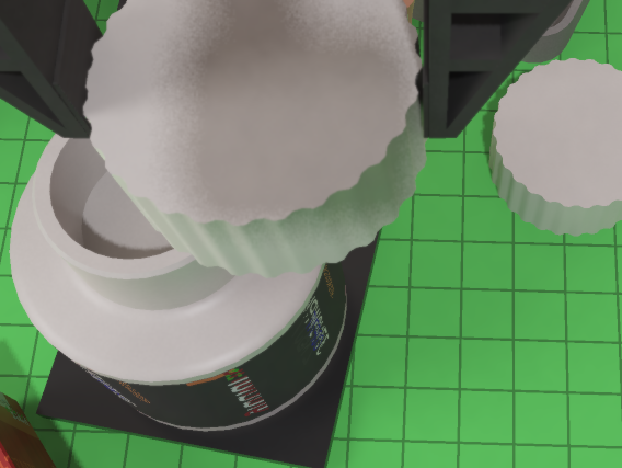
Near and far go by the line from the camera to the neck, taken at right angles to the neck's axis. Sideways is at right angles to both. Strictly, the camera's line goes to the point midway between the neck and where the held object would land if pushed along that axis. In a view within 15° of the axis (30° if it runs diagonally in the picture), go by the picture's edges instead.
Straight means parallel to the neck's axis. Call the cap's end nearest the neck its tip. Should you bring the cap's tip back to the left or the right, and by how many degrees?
The left, 3°
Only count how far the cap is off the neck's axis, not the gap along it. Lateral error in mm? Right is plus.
26.2 mm
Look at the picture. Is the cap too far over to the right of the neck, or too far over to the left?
right
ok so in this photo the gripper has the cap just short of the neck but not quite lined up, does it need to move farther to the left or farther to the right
farther to the left
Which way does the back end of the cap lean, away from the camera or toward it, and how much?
Away from the camera, 2 degrees.
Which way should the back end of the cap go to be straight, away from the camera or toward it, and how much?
Toward the camera, 2 degrees.
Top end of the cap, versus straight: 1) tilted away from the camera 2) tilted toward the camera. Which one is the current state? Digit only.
1
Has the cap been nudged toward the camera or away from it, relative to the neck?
Toward it
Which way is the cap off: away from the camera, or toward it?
toward
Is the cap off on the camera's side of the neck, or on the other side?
the camera's side
